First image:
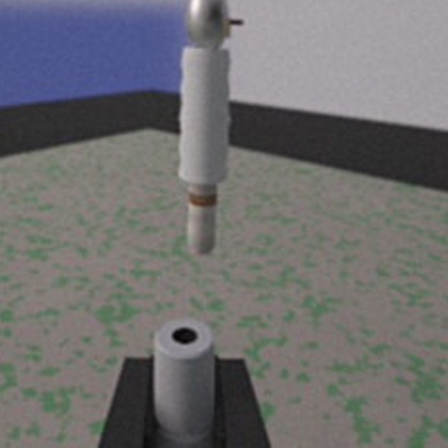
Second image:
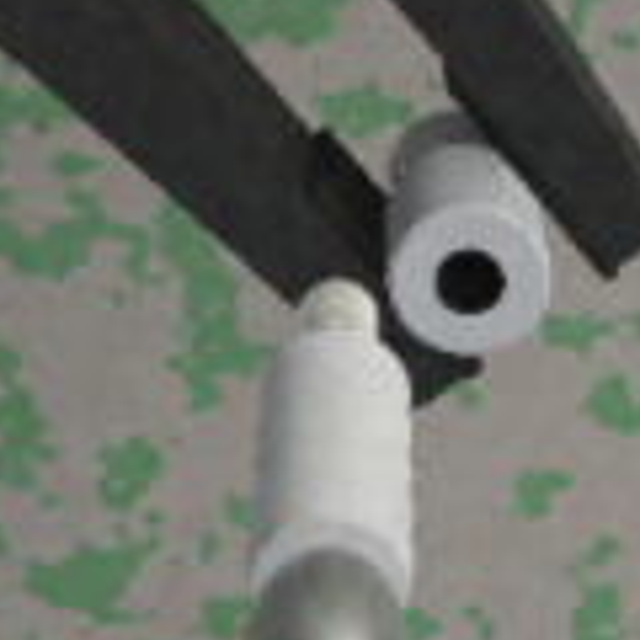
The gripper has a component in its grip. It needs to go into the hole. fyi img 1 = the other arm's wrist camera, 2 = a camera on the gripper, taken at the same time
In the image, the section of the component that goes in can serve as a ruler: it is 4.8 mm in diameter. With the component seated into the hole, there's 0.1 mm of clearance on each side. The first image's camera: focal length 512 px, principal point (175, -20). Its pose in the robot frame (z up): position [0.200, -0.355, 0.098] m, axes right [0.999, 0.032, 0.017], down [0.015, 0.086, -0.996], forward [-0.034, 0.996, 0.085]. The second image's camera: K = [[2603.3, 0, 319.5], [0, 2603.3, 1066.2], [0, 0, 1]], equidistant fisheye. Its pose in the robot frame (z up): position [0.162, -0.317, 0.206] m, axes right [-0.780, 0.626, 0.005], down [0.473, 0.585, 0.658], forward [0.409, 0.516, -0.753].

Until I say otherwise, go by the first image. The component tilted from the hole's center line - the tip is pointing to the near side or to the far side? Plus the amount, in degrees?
1° to the near side
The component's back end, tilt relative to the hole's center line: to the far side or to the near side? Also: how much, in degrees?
1° to the far side
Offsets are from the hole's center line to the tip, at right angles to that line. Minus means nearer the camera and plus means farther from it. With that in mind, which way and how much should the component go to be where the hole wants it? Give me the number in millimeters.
+11 mm
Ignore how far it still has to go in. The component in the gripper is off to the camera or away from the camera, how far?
To the camera, 11 mm.
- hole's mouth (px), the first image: (184, 335)
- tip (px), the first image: (201, 250)
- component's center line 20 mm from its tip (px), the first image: (204, 132)
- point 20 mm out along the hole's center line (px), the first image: (185, 229)
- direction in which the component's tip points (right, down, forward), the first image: [-0.03, 1.00, -0.06]
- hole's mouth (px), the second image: (469, 282)
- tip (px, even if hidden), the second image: (337, 308)
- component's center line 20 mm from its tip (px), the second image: (333, 455)
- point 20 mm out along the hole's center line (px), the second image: (480, 396)
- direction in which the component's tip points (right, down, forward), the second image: [0.02, -0.65, 0.76]
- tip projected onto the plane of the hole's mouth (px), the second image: (340, 195)
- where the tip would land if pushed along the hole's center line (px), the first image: (201, 377)
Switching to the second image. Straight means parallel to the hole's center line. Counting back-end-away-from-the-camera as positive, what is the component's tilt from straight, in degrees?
2 degrees
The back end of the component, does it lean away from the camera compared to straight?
Yes
